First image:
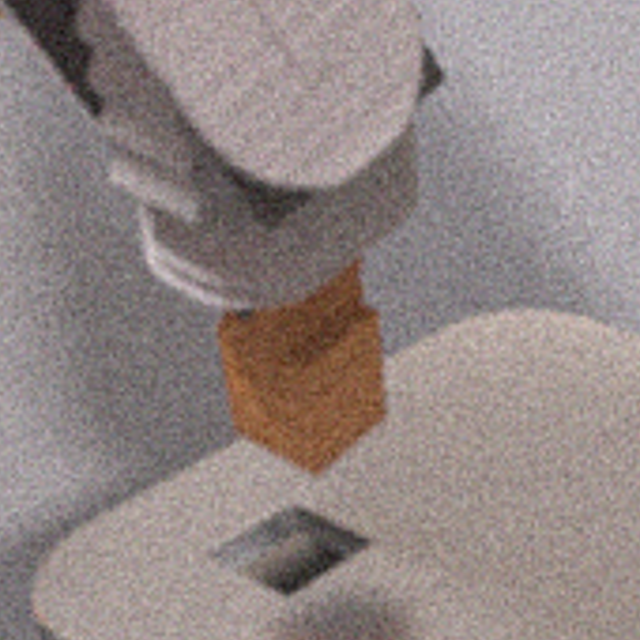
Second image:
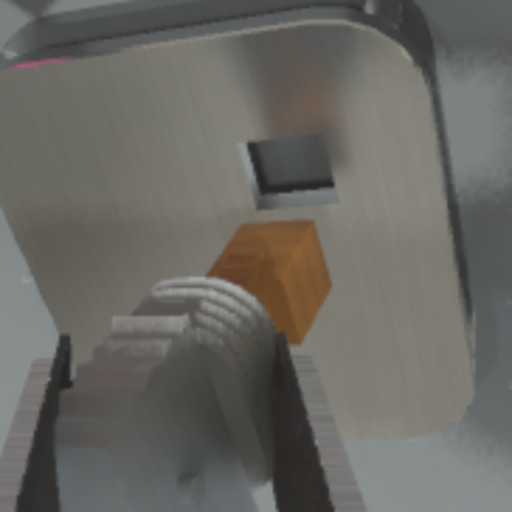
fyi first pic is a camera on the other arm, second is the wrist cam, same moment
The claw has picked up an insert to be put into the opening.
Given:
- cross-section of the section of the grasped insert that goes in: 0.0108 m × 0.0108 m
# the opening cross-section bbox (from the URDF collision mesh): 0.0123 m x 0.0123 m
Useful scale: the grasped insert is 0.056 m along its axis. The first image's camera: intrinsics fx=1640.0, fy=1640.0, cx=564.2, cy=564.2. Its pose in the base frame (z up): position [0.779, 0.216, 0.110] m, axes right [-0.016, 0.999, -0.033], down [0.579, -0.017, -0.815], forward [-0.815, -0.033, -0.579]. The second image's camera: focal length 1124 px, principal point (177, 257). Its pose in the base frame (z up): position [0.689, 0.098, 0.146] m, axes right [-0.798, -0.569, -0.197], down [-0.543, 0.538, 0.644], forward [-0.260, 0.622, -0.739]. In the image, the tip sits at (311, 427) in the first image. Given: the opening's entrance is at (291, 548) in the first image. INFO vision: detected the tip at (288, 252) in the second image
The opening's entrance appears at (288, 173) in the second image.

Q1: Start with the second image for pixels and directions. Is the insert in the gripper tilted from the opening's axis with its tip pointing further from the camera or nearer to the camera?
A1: Further
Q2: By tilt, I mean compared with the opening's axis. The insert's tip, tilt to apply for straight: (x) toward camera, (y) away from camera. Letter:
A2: x
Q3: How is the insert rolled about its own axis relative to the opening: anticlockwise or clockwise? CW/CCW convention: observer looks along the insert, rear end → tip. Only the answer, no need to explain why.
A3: Anticlockwise
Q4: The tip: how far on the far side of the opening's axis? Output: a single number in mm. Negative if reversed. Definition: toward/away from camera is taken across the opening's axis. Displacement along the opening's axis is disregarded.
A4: +5
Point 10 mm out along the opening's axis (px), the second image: (279, 215)
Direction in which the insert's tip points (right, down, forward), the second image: [0.40, -0.54, 0.74]
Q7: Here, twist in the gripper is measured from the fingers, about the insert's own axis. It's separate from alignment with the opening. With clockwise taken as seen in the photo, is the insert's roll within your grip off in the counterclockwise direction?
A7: Yes
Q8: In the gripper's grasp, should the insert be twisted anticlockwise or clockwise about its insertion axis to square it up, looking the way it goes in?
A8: Clockwise
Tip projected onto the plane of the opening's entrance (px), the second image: (298, 201)
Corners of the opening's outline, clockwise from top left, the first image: (205, 555), (294, 502), (376, 541), (287, 598)
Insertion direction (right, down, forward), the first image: [0.03, 0.81, 0.58]
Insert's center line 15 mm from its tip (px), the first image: (297, 310)
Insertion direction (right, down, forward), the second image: [0.20, -0.64, 0.74]
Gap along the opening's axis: 12 mm
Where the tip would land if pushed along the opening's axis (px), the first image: (325, 525)
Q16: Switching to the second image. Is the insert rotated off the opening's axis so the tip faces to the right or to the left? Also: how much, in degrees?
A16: Right, 13°
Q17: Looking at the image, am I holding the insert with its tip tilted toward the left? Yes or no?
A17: No
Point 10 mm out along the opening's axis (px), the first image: (278, 465)
